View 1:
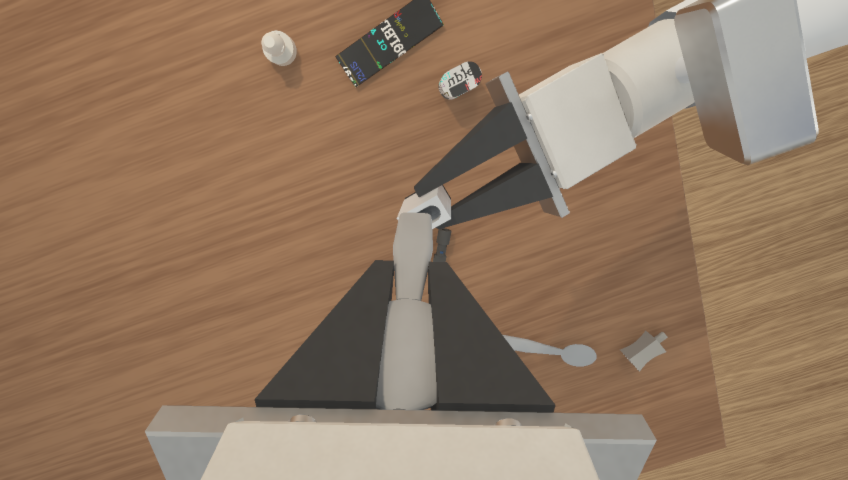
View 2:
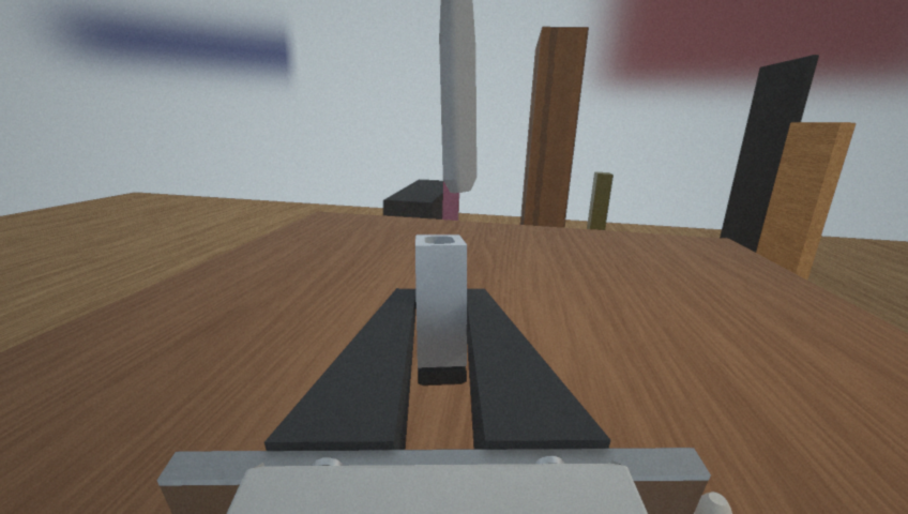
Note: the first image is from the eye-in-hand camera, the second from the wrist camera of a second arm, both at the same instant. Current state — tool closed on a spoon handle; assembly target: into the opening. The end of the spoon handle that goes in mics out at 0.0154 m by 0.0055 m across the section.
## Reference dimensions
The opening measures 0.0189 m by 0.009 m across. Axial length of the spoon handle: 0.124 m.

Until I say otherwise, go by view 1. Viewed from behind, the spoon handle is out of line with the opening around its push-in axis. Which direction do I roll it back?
Counterclockwise
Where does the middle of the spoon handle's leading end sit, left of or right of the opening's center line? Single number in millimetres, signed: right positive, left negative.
-4.3
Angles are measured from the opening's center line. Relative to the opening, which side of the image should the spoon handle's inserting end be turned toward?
Right
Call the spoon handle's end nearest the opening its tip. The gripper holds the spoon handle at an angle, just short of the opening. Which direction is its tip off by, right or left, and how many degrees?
Left, 3 degrees
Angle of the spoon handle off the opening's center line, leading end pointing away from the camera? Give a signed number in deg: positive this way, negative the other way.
+1
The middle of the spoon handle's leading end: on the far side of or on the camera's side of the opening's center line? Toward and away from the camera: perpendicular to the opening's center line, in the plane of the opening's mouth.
Camera's side
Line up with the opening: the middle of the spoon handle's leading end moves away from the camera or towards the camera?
Away
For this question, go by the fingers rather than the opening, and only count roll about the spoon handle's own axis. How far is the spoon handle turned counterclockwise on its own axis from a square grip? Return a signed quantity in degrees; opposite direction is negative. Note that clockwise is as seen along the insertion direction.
0
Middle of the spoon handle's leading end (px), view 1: [415, 216]
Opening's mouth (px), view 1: [423, 218]
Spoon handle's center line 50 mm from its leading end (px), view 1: [412, 256]
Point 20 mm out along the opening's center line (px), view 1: [421, 231]
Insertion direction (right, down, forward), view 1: [0.06, -0.36, 0.93]
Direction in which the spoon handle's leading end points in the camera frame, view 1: [0.00, -0.35, 0.94]
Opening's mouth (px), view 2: [439, 239]
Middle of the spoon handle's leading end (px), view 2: [460, 191]
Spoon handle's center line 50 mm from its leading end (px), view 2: [457, 8]
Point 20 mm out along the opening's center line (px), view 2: [438, 173]
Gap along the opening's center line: 14.5 mm
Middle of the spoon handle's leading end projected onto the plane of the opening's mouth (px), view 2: [460, 239]
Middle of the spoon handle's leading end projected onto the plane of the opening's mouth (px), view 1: [417, 207]
